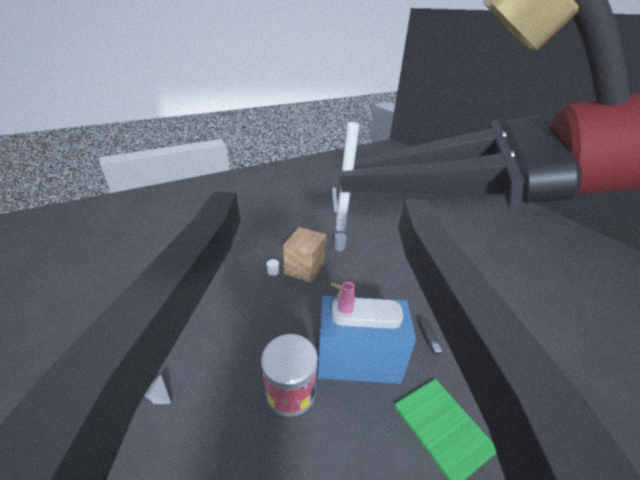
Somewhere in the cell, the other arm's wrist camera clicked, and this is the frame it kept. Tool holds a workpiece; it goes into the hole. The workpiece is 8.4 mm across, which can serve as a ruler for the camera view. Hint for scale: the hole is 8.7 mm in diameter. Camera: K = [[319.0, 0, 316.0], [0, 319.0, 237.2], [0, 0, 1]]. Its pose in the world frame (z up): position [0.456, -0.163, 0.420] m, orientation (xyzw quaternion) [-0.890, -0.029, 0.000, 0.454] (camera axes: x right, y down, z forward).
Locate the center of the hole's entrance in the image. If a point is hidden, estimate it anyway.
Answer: (348,285)
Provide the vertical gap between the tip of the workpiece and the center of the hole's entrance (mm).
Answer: 58 mm
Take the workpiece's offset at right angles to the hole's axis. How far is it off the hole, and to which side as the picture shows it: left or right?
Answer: 13 mm to the left
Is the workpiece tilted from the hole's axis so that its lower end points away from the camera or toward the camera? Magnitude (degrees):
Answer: away, 3.5°
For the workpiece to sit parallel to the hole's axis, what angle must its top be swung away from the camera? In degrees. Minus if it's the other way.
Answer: +3.5
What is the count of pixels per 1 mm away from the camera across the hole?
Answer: 0.7
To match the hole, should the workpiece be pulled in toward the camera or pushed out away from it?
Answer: Pulled in
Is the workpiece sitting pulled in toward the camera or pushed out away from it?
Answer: Pushed out away from the camera, 14 mm.
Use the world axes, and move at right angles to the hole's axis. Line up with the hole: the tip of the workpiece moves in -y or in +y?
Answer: -y
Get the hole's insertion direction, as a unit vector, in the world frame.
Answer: [0.00, 0.00, -1.00]
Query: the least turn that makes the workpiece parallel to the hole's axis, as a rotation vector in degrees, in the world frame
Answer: [-4, -2, 0]
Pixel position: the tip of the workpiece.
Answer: (340,228)
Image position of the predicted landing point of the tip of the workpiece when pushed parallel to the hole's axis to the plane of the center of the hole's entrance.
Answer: (336,274)
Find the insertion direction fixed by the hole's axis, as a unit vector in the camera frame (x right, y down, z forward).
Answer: [-0.03, 0.81, 0.59]
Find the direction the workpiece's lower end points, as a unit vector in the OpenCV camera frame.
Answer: [-0.05, 0.77, 0.64]
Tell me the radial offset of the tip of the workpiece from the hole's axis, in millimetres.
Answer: 19 mm
